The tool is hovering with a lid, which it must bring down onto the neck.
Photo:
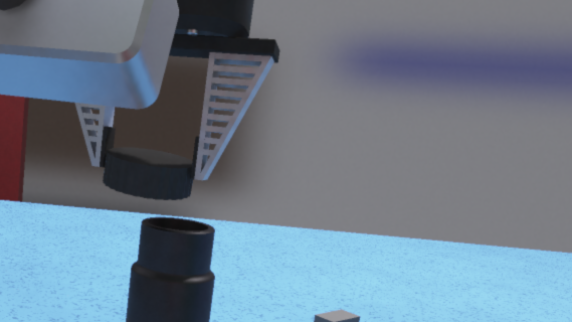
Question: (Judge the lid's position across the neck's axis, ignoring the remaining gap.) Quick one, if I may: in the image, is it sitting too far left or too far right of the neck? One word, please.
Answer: left
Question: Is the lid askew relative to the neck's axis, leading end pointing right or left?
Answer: Left
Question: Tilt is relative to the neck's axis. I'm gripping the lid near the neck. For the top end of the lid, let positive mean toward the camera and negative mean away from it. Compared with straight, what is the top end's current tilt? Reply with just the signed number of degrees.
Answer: 6
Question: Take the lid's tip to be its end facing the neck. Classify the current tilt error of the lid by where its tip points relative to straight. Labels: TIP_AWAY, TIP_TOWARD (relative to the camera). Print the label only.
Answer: TIP_AWAY
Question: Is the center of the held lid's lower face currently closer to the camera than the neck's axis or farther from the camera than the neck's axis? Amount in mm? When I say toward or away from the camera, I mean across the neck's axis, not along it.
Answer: Unclear from this view: probably between 7.0 mm closer and 4.0 mm farther. A closer look or another angle would help.
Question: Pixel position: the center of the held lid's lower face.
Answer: [146, 187]
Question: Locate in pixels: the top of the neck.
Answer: [178, 224]
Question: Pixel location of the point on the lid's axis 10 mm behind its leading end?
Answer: [150, 166]
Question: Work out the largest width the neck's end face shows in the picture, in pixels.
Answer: 71 px
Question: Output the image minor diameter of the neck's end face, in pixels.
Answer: 13 px
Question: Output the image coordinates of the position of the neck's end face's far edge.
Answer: [177, 217]
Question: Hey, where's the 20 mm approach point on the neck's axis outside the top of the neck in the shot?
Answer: [182, 181]
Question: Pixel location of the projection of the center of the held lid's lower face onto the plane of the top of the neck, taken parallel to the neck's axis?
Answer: [143, 221]
